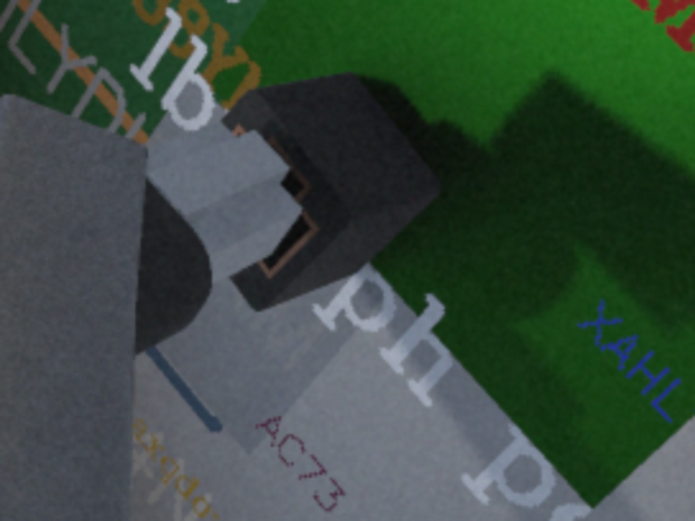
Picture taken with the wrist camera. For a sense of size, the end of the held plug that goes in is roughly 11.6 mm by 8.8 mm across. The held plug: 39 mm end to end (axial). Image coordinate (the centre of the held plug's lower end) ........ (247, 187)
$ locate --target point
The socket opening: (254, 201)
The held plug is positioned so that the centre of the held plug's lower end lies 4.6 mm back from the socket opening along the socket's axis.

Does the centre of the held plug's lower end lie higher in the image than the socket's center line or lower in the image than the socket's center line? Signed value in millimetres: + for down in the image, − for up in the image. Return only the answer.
-1.5

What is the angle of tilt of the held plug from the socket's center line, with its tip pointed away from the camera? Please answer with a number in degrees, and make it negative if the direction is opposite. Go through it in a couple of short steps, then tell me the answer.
If it were straight, the held plug would be seen about 38° from end-on
It's seen about 43° from end-on
Its tail end leans 43 - 38 = 5° away from the camera, so its tip points towards the camera
=> -5

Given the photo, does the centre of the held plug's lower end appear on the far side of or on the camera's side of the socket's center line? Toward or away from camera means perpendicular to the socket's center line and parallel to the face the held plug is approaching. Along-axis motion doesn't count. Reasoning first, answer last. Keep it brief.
Tip at (247, 187), socket at (254, 201)
Gap along the axis ≈ 4.6 mm
Pushed straight in, it lands at (276, 179)
Its miss has a component of 26.6 px towards the camera
Scale that way ≈ 8.19 px/mm
Offset = 26.6 / 8.19 = 3.2 mm
=> Camera's side

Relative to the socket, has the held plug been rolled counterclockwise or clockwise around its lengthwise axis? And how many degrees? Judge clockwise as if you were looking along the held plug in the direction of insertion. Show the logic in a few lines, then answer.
Across its tip, its midline runs from (207, 144) to (288, 231)
Matched to the socket, that would run from (210, 140) to (285, 234)
So it's rolled about 5° counterclockwise
=> 5° counterclockwise

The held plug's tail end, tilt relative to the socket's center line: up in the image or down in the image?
Down

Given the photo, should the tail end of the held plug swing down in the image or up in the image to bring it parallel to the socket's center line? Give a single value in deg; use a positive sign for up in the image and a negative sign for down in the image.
6
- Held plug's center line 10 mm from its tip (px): (177, 219)
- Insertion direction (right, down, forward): [0.55, -0.16, 0.82]
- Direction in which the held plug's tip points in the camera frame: [0.58, -0.28, 0.77]
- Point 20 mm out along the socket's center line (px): (117, 241)
